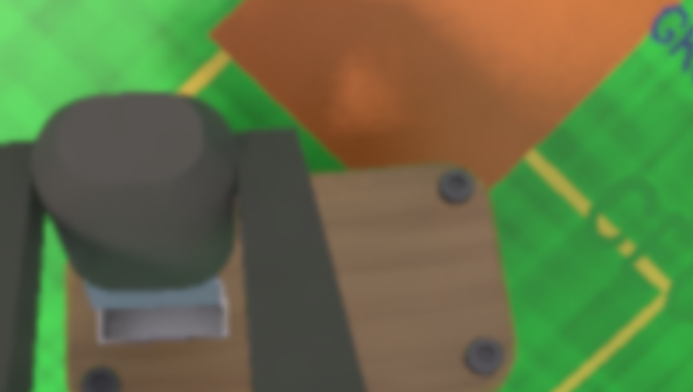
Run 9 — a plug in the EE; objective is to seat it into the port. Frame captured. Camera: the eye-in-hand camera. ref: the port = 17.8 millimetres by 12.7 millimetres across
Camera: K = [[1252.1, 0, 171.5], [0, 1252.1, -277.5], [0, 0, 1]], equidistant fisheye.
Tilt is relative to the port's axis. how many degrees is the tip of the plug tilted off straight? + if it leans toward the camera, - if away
-6.8°
